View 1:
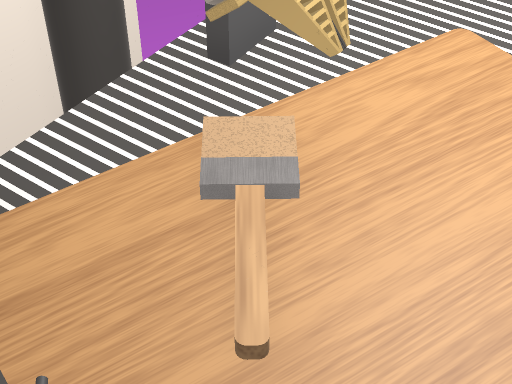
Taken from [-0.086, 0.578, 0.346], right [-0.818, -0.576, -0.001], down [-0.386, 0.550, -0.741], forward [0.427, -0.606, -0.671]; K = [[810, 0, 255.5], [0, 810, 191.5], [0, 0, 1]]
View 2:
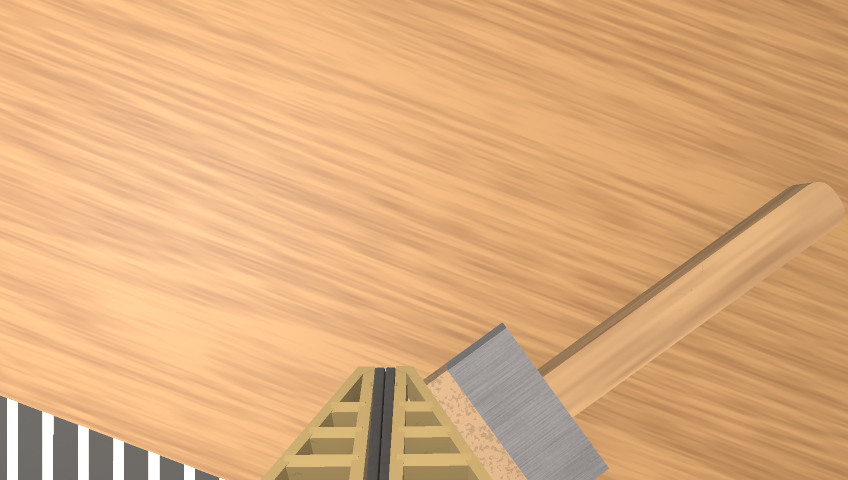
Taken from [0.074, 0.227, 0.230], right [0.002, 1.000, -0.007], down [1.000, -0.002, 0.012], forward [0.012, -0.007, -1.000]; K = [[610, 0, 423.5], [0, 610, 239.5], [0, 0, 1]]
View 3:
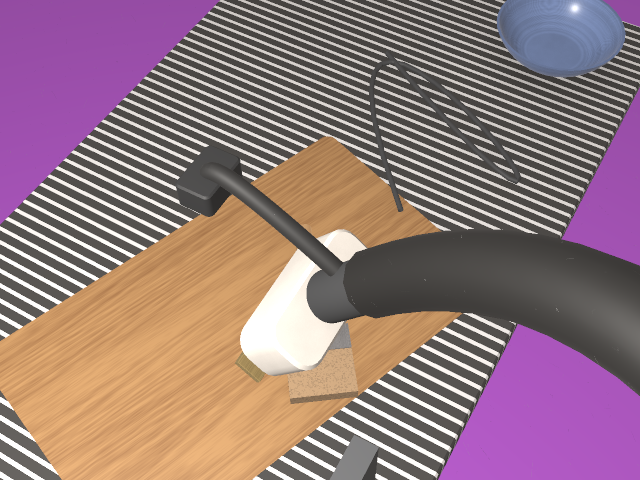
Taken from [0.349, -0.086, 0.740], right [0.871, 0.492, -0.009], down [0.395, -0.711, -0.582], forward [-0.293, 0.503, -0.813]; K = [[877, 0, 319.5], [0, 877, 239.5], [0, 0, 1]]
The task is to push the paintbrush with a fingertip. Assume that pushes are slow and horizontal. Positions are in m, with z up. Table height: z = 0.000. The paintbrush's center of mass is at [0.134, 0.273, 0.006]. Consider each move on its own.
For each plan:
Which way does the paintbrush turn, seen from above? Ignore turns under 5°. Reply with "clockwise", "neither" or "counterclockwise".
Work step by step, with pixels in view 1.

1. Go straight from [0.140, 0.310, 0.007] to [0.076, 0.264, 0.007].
Center of mass: [249, 191]
Path: [204, 220] to [336, 219]
Looking along the push, its line passes 0.026 m right of the center of mass.
Pushing on the right turns it counterclockwise.
Answer: counterclockwise

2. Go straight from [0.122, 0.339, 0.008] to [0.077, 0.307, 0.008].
Center of mass: [249, 191]
Path: [199, 261] to [297, 260]
Looking along the push, its line passes 0.061 m right of the center of mass.
Pushing on the right turns it counterclockwise.
Answer: counterclockwise

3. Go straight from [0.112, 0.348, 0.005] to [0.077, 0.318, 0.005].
Center of mass: [249, 191]
Path: [203, 281] to [286, 275]
Looking along the push, its line passes 0.071 m right of the center of mass.
Pushing on the right turns it counterclockwise.
Answer: counterclockwise

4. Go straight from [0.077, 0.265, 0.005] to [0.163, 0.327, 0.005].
Center of mass: [249, 191]
Path: [333, 221] to [157, 223]
Looking along the push, its line passes 0.026 m left of the center of mass.
Pushing on the left turns it clockwise.
Answer: clockwise

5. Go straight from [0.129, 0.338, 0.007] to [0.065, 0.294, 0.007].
Center of mass: [249, 191]
Path: [190, 254] to [326, 255]
Looking along the push, its line passes 0.055 m right of the center of mass.
Pushing on the right turns it counterclockwise.
Answer: counterclockwise

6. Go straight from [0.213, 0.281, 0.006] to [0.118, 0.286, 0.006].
Center of mass: [249, 191]
Path: [145, 151] to [257, 213]
Looking along the push, its line passes 0.012 m right of the center of mass.
Pushing on the right turns it counterclockwise.
Answer: counterclockwise
